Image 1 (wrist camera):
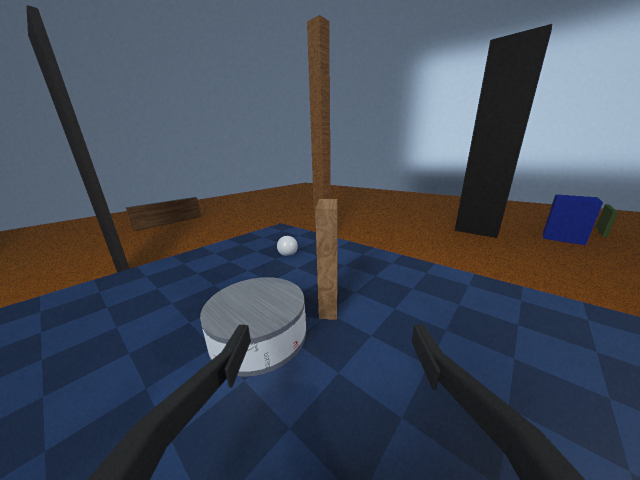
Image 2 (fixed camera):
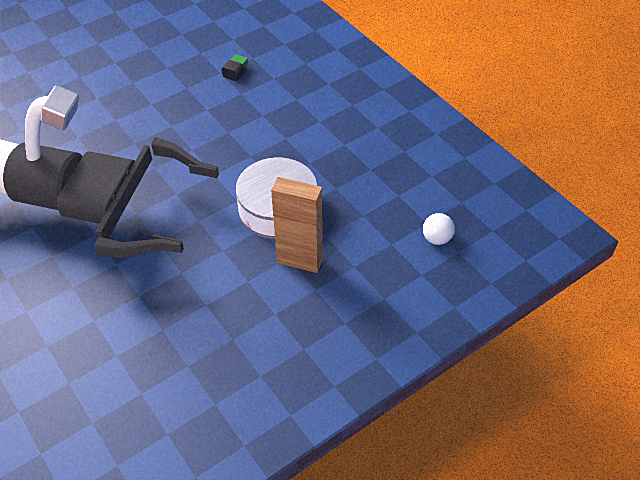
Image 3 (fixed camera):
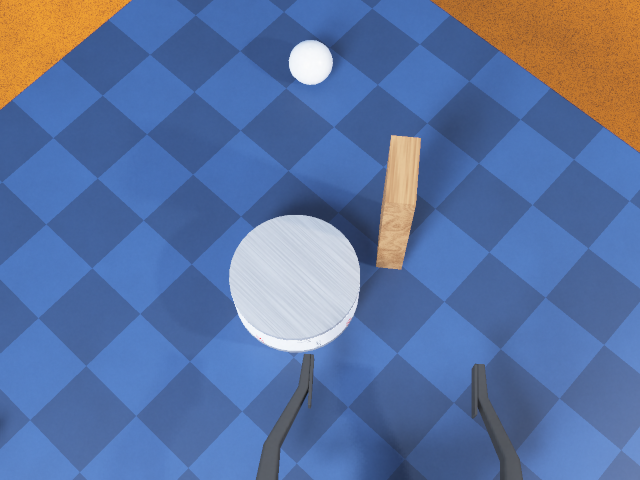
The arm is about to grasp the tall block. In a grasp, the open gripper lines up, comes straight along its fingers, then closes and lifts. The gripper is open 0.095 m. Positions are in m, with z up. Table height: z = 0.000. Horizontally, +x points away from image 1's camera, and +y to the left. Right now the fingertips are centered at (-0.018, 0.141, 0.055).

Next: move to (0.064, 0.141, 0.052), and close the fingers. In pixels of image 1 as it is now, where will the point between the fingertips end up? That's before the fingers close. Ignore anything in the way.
(327, 271)

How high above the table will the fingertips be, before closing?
0.052 m

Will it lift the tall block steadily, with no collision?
Yes.
